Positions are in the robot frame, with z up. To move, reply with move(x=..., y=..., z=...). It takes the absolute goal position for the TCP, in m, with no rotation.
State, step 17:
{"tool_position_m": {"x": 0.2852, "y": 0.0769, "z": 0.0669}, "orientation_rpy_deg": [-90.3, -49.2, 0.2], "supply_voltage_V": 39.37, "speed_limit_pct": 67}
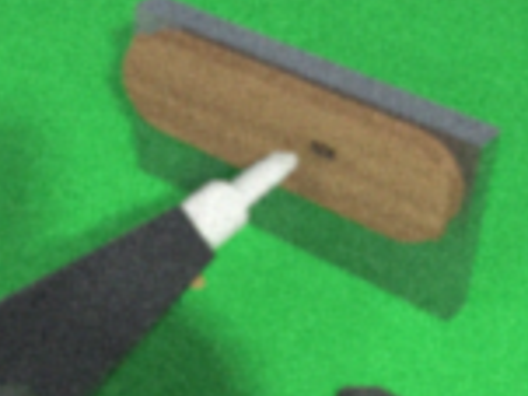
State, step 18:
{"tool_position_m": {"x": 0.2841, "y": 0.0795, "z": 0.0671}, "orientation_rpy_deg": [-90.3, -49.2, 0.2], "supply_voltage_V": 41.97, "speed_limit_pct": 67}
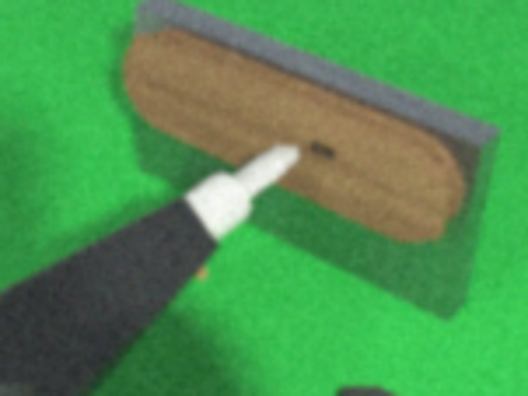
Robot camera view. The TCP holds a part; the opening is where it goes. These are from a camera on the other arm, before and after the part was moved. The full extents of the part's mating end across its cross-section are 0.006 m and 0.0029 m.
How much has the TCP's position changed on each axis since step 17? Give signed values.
{"x": -0.0011, "y": 0.0026, "z": 0.0002}

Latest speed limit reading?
67%

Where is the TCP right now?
{"x": 0.2841, "y": 0.0795, "z": 0.0671}
